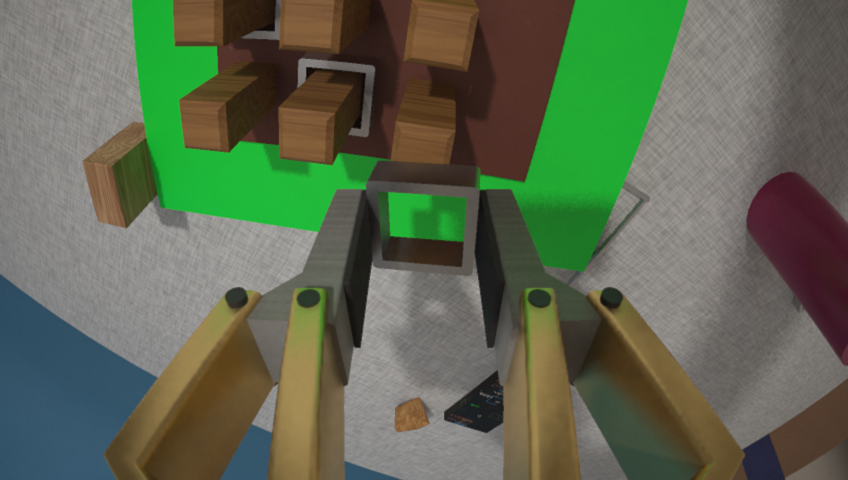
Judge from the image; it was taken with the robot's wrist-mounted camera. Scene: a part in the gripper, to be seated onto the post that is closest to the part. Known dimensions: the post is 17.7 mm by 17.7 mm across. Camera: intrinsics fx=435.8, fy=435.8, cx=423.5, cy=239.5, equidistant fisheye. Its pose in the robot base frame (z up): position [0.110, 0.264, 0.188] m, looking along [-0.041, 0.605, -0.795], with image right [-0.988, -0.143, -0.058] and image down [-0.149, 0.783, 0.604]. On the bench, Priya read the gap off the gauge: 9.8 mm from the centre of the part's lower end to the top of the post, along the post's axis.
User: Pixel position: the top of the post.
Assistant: (421, 155)

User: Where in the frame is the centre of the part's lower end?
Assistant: (427, 207)

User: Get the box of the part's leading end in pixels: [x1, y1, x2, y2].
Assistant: [375, 159, 480, 250]

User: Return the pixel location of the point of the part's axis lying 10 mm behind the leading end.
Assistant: (422, 226)

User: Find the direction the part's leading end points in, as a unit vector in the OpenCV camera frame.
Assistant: [0.13, -0.59, 0.79]

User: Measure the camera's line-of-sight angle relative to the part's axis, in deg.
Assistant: 33°

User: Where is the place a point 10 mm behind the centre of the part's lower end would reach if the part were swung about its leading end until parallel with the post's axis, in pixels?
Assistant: (425, 227)

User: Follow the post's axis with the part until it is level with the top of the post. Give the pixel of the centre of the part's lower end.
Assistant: (429, 190)

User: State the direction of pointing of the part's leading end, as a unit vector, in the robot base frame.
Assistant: [-0.07, 0.00, -1.00]

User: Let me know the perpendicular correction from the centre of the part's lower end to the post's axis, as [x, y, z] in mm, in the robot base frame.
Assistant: [4.2, -11.5, 0.0]

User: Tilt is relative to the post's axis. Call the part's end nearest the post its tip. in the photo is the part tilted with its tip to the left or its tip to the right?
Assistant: right

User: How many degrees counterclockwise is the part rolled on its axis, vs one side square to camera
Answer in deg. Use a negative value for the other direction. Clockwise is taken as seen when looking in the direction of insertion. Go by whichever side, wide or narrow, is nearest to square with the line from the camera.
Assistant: 11

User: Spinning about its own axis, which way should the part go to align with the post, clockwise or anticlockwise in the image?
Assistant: It should go clockwise.

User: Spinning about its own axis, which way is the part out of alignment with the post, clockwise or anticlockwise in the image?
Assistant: It's out anticlockwise.

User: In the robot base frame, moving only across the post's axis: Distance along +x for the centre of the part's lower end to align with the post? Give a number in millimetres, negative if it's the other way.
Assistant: 4.2

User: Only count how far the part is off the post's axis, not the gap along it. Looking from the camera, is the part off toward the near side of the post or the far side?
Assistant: Far side

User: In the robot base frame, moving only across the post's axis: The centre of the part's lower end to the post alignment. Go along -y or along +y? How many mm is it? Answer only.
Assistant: -y, 11.5 mm
